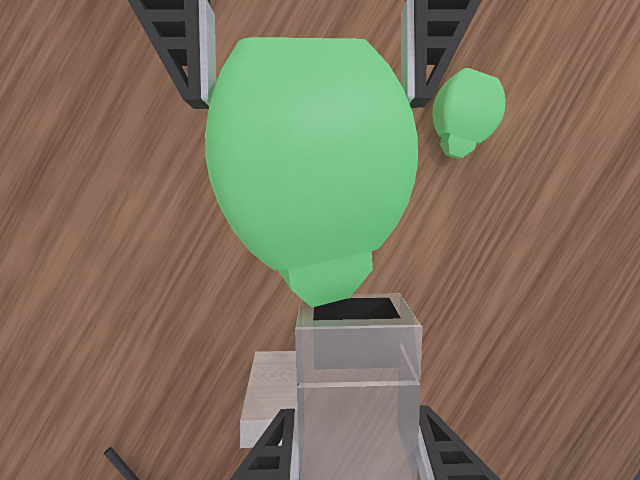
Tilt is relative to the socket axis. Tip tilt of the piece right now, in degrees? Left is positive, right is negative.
-5°

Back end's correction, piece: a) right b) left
a

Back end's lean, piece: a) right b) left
b

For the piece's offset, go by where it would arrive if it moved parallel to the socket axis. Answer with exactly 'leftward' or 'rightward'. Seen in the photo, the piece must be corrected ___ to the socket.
rightward

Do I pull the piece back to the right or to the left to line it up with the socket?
right

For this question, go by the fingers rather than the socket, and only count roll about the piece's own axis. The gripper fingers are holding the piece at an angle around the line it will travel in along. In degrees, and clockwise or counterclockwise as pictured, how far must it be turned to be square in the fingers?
20 degrees, clockwise

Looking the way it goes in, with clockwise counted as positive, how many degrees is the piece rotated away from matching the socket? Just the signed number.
-20

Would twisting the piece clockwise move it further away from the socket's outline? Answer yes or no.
No

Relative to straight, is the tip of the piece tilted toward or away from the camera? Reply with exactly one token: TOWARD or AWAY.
AWAY
